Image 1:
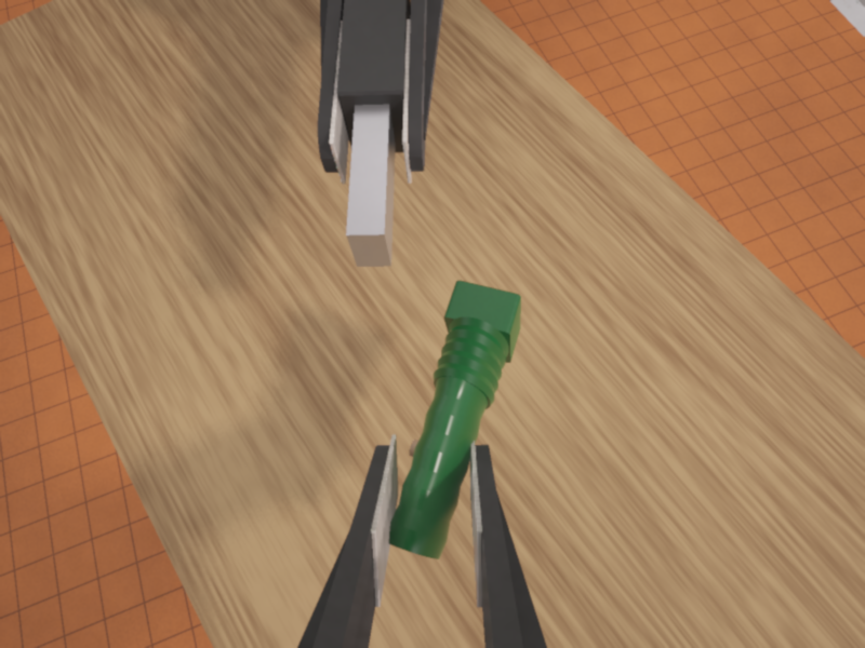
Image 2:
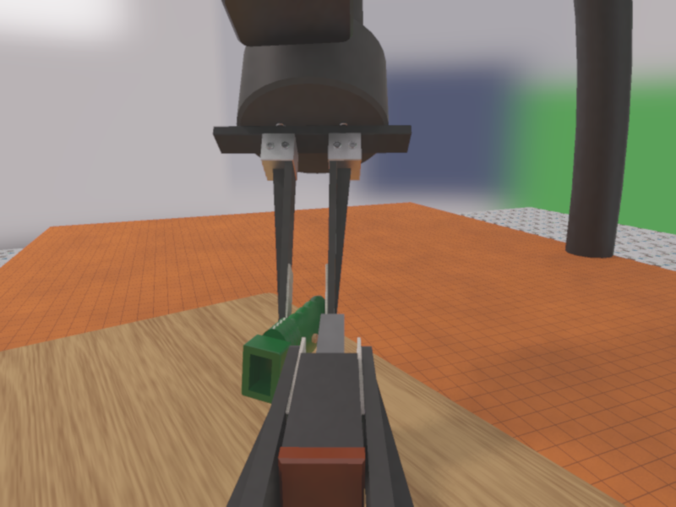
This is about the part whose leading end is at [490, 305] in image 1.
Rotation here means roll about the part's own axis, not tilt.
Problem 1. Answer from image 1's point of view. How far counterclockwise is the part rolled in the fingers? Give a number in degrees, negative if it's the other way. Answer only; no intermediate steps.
6

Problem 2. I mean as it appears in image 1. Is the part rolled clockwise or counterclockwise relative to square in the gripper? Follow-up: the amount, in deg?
Counterclockwise, 6°
